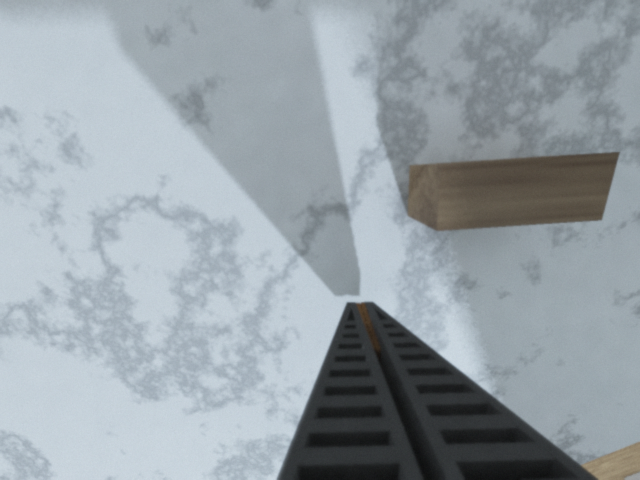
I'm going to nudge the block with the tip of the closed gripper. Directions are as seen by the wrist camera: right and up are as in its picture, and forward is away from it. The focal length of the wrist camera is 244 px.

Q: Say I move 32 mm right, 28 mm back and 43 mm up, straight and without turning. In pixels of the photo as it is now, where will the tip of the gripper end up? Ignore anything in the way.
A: [464, 215]

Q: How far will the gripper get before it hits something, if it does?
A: About 47 mm
